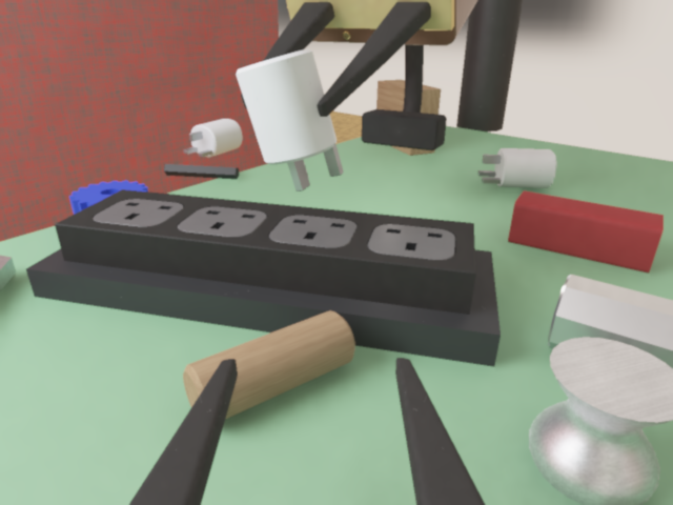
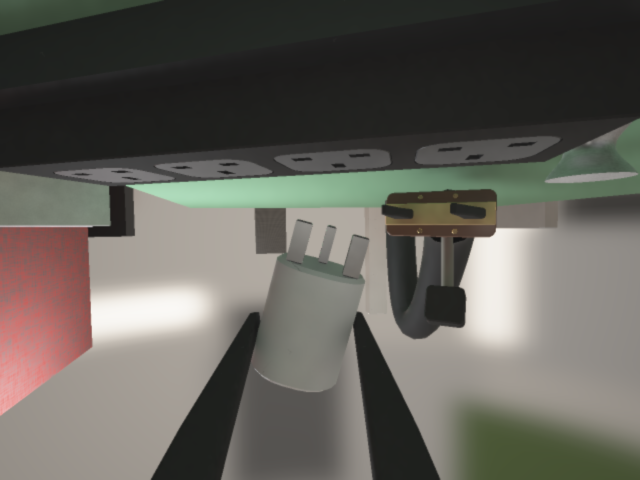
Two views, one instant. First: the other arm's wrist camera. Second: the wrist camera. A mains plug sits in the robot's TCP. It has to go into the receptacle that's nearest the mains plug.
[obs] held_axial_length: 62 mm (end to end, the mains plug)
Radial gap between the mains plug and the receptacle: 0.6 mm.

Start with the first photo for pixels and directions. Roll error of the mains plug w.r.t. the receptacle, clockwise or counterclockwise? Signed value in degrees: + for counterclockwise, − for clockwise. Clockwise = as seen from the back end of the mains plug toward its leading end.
-14

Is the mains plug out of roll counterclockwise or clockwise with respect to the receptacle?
clockwise

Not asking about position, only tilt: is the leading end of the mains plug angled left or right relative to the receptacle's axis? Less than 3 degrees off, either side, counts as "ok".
right

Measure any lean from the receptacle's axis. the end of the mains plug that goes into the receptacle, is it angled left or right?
right

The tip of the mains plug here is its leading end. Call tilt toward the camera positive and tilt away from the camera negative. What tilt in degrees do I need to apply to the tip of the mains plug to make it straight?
-5°

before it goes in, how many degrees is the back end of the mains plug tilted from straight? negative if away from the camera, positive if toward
-5°

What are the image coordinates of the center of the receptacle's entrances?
[314, 230]

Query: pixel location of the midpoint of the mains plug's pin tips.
[310, 183]

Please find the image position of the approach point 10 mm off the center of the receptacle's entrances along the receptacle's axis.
[313, 212]

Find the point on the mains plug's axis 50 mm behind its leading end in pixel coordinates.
[281, 85]

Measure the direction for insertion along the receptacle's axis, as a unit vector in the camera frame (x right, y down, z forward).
[-0.01, 0.90, 0.44]

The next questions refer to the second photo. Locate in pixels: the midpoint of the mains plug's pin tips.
[332, 227]

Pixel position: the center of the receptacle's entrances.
[335, 162]

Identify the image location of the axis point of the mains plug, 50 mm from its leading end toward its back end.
[301, 341]

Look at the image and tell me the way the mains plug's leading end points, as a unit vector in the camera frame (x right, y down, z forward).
[0.26, -0.96, -0.10]

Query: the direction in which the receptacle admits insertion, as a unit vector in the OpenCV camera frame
[-0.02, -1.00, -0.04]

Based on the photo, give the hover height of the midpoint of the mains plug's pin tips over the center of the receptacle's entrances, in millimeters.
26.0 mm

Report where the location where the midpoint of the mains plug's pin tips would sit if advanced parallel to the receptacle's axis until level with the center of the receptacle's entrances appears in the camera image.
[331, 162]

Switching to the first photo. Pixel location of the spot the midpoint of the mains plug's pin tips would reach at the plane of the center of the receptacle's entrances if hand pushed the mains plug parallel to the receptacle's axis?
[311, 229]

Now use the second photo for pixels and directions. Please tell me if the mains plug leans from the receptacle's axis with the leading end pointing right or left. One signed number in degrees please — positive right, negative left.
16
